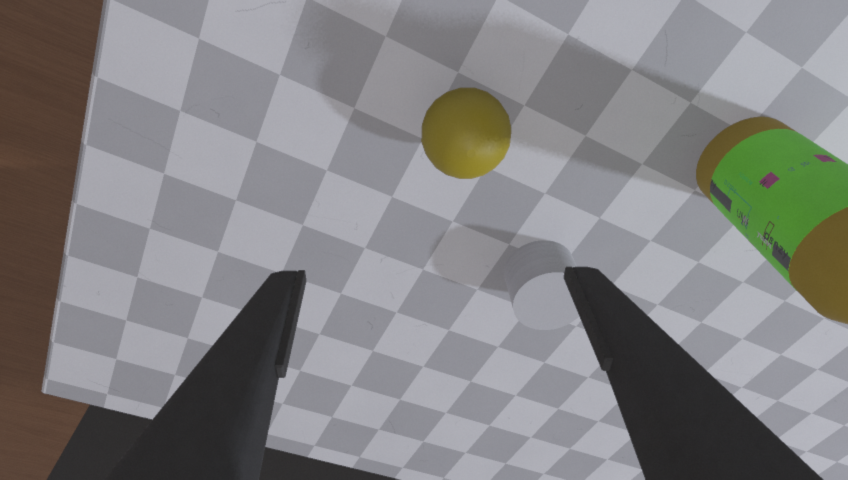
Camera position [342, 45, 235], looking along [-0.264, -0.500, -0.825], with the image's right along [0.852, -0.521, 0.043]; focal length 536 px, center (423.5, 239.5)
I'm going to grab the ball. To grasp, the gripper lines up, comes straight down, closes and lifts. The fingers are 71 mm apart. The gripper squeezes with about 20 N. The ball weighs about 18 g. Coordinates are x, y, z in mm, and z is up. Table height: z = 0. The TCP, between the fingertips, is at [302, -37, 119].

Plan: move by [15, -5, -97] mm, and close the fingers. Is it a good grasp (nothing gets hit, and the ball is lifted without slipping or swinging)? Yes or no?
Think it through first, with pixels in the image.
Open fingertips: [373, 124] and [541, 124]
Their height above the table: 22 mm
Way in: clear.
The fingers overlap it by 16 mm from their tips.
Width at the pads: 37 mm
Once gripped, the pads press on it about 20° from head-on.
Weight: about 18 g
Center of mass: [465, 133], 5 mm horizontally from the middle of where it's gripped
The pads can hold that.
Answer: Yes
